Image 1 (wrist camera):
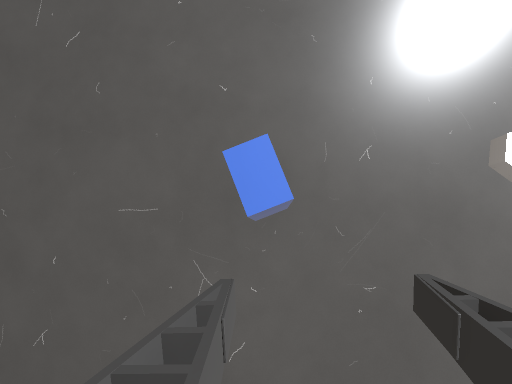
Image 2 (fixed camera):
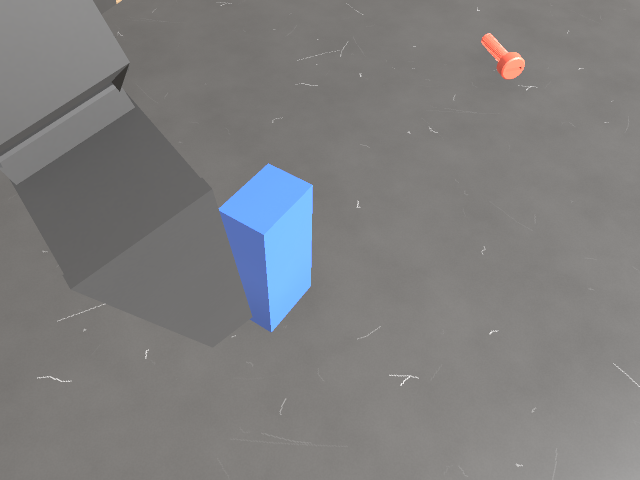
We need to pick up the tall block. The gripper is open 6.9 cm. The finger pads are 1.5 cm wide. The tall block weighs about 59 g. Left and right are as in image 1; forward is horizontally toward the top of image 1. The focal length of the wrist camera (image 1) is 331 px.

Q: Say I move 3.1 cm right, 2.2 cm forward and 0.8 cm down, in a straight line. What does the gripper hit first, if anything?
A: Nothing
